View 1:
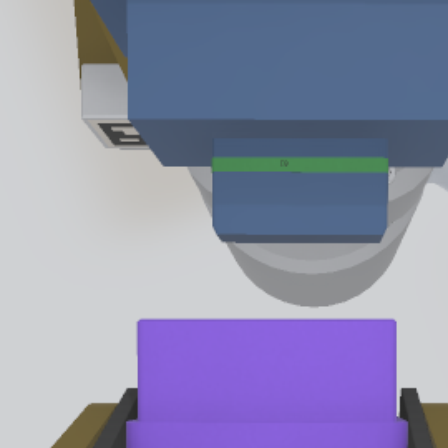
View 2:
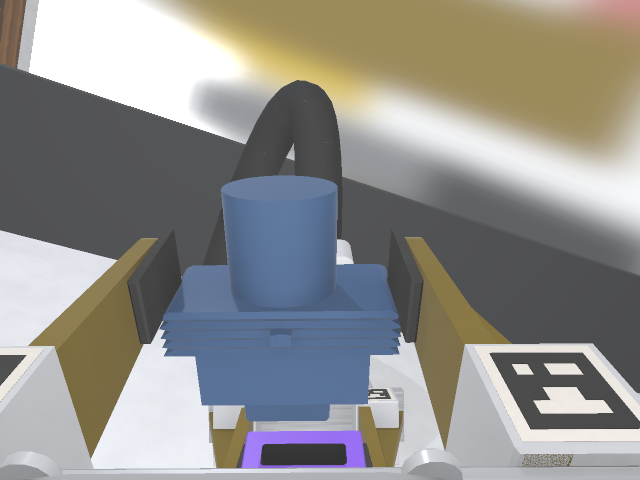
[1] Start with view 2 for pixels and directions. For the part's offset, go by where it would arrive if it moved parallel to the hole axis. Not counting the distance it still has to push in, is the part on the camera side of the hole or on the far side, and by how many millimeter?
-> On the far side, 4.4 mm.

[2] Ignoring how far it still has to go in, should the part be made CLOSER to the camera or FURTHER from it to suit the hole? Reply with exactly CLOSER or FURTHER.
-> CLOSER

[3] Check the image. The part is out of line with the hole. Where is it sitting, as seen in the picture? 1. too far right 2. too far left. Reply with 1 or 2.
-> 2

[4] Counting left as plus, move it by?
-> -4.1 mm

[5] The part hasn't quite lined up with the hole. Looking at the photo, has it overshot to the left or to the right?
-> It has overshot to the left.
